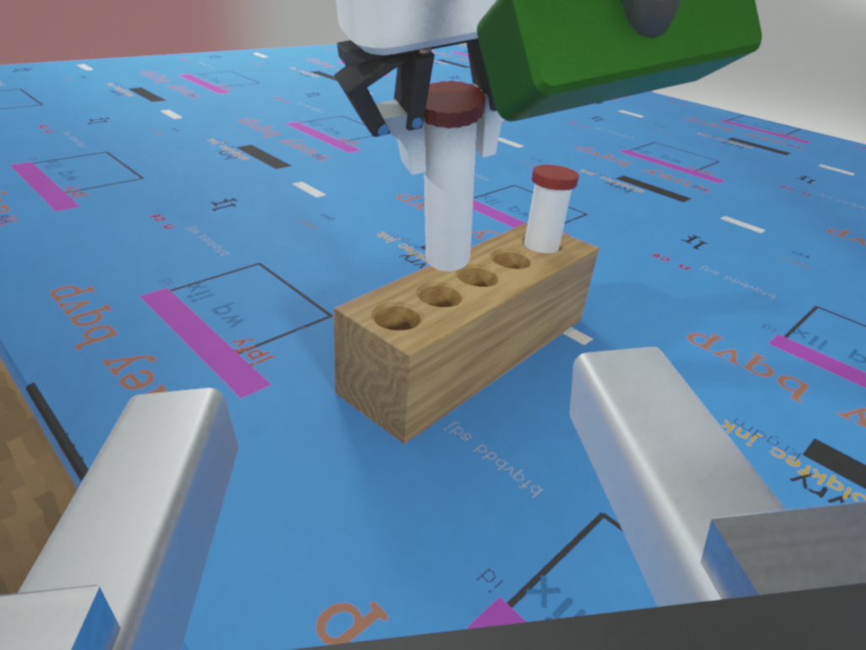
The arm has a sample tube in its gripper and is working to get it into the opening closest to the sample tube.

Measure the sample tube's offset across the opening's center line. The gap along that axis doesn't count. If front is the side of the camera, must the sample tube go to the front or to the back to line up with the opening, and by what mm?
To the back, 6.2 mm.
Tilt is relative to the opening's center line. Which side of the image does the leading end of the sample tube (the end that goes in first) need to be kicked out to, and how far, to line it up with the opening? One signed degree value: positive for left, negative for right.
4°
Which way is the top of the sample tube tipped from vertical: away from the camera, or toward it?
toward
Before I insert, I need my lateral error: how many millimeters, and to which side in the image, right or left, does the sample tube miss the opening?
1.9 mm, right
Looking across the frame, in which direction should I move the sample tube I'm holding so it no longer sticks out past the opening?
To the left.
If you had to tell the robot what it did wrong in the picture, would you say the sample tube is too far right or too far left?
I'd say it's too far right.
